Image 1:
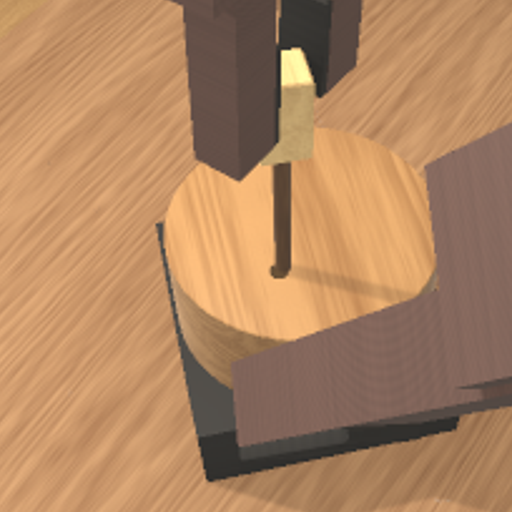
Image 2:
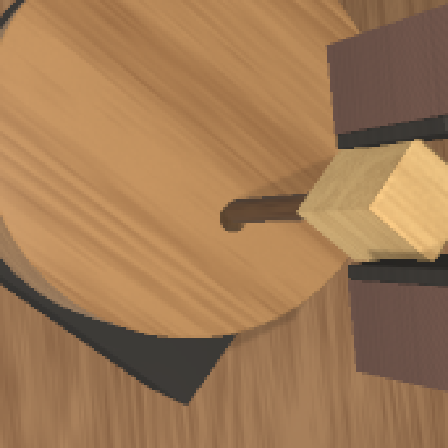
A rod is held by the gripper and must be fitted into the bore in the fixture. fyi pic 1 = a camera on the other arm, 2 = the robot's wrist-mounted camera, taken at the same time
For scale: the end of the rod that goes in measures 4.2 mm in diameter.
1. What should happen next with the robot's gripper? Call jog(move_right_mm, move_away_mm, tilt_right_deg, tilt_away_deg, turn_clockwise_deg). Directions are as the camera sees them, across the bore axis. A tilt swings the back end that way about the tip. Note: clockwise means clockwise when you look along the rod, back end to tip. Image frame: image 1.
jog(-1.0, -0.7, -1, 0, 0)
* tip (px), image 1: [283, 266]
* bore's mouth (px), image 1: [279, 271]
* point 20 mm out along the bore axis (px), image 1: [277, 220]
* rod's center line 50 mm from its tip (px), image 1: [281, 127]
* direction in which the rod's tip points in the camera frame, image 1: [-0.03, 0.45, 0.89]
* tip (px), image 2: [237, 211]
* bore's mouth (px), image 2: [233, 217]
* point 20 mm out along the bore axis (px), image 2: [274, 216]
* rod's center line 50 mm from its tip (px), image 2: [363, 203]
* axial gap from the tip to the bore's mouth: 1.1 mm
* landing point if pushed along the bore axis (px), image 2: [235, 211]
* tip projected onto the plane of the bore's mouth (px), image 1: [283, 268]
